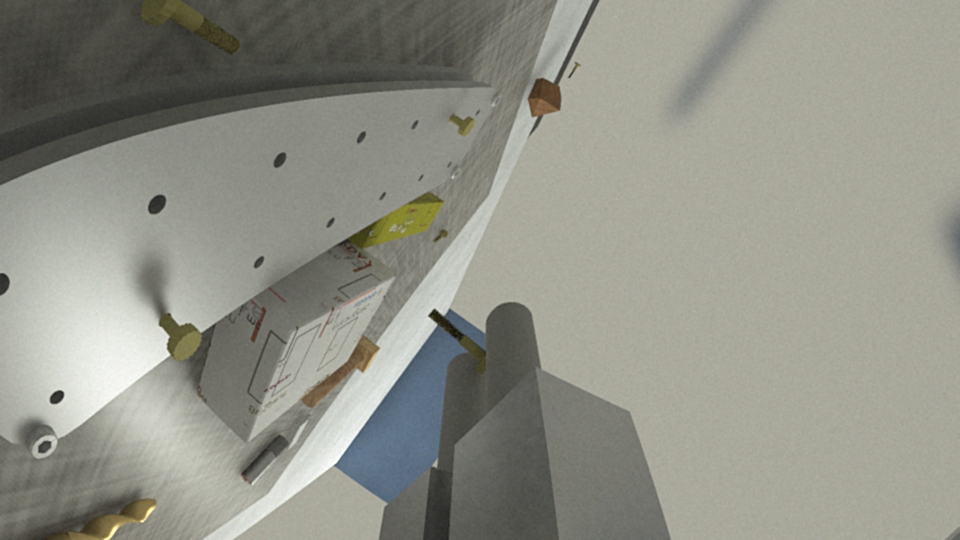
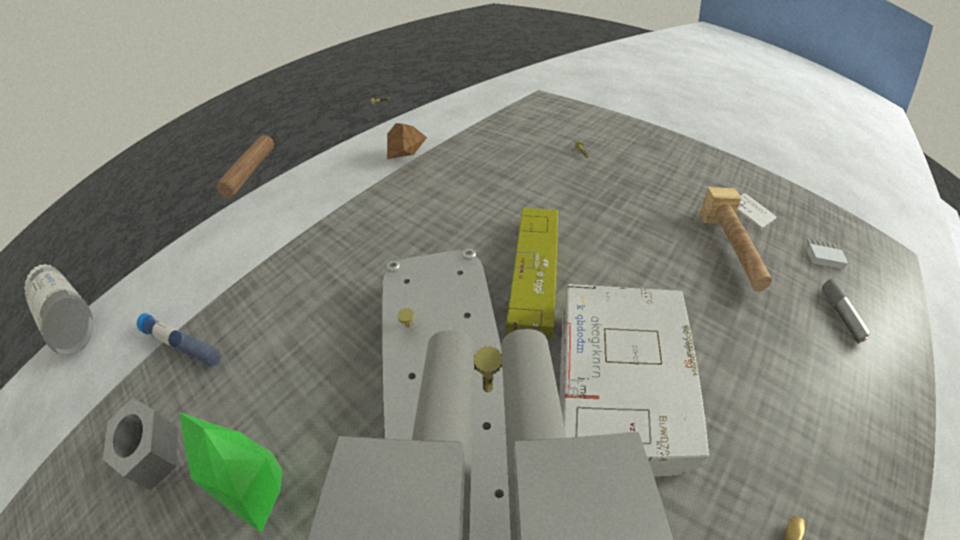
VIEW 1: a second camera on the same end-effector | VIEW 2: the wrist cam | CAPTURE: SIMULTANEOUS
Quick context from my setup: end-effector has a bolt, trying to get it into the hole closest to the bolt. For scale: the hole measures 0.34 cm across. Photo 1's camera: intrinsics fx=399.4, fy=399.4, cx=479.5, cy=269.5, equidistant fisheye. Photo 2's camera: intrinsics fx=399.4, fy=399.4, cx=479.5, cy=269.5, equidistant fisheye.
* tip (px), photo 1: (431, 312)
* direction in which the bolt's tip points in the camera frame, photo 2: [0.01, 0.62, 0.78]

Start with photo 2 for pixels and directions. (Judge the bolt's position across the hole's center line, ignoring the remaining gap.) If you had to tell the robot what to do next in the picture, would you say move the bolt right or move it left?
I'd say move it left.

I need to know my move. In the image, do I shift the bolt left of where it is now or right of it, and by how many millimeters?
Left of it, 1.9 mm
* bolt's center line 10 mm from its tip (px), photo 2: (487, 374)
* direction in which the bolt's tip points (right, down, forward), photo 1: [-0.76, -0.64, 0.10]
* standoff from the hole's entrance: 3.63 cm
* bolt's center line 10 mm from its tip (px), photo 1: (461, 338)
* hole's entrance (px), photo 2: (486, 426)
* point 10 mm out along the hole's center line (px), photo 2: (485, 415)

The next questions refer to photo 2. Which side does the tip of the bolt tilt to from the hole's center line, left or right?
left

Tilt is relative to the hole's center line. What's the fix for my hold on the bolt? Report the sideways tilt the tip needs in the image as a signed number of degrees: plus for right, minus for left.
3°
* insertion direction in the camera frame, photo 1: [-0.82, -0.58, 0.05]
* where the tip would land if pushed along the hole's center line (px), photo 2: (492, 431)
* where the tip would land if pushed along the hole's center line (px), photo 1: (323, 231)
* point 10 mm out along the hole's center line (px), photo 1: (358, 243)

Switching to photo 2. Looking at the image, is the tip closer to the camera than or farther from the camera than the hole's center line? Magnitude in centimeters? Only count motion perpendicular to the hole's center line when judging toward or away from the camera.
0.24 cm closer

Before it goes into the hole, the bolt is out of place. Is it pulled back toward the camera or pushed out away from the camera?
Pulled back
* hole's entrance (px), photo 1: (330, 222)
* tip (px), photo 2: (487, 388)

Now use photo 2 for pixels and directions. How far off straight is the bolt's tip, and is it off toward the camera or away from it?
5°, away from the camera

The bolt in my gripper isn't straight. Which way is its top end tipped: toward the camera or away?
Toward the camera.
